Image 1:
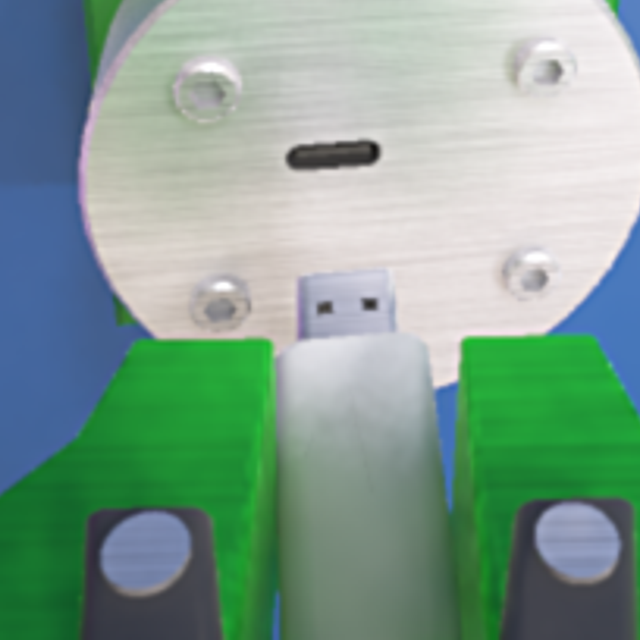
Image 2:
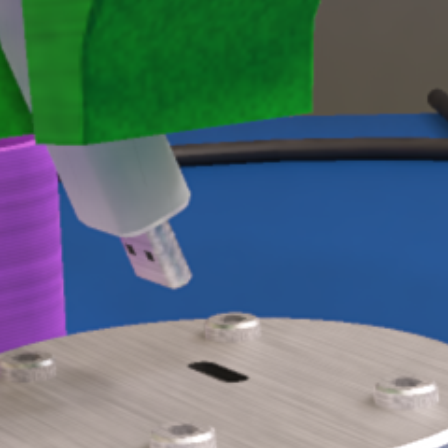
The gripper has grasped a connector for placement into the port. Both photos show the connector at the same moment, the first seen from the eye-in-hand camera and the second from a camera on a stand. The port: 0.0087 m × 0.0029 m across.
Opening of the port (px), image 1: [333, 155]
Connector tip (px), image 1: [344, 276]
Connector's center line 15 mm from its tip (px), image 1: [358, 462]
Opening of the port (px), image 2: [217, 371]
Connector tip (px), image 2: [164, 276]
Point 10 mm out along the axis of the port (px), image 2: [212, 267]
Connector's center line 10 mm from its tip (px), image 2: [123, 183]
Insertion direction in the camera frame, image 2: [0.05, 0.99, 0.09]
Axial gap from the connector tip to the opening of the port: 9.9 mm
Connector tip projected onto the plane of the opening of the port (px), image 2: [169, 381]
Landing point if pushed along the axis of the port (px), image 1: [335, 203]

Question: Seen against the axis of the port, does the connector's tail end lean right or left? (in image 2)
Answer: Left

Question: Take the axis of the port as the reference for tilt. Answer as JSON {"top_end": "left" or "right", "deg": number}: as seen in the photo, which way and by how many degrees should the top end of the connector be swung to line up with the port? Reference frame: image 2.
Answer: {"top_end": "right", "deg": 19}

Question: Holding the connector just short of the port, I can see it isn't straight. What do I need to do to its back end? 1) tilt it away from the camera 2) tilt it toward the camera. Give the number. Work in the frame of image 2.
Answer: 1

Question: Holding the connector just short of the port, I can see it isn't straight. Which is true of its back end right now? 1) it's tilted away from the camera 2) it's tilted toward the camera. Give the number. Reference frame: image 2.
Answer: 2

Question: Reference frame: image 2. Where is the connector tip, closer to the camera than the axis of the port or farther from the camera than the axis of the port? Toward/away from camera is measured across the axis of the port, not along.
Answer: Closer

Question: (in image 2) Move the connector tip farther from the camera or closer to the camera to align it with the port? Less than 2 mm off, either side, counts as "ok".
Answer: Farther
